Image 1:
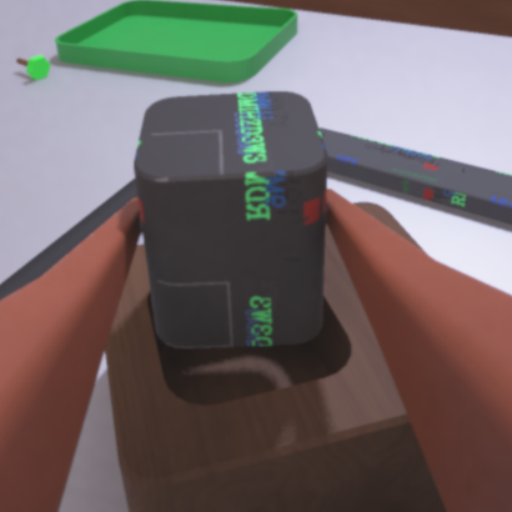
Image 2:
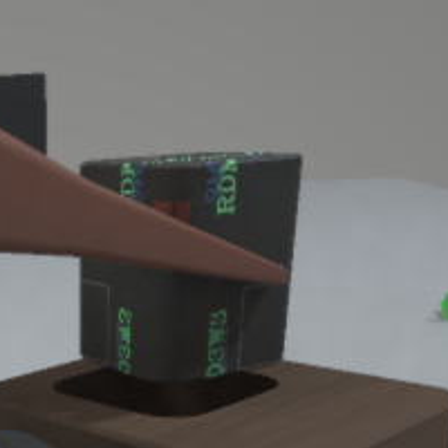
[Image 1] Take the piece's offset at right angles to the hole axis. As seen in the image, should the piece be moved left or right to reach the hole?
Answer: Right

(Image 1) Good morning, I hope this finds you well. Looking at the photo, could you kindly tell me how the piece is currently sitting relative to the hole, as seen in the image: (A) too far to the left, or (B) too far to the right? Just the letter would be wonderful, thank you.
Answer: A

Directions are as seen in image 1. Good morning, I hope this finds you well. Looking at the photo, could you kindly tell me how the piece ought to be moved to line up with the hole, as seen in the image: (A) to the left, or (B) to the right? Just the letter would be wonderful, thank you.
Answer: B

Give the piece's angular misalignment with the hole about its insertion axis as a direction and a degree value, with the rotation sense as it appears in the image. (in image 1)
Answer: clockwise 14 deg

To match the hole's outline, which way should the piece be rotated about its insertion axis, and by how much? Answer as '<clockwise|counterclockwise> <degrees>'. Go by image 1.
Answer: counterclockwise 14

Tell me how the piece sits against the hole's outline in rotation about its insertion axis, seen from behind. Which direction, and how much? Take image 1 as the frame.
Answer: Clockwise, 14 degrees

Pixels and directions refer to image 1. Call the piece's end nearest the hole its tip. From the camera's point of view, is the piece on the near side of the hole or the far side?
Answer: The far side.

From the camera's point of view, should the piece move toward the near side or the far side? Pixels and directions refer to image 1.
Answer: Toward the near side.

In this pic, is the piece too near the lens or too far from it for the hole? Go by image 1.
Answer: Too far
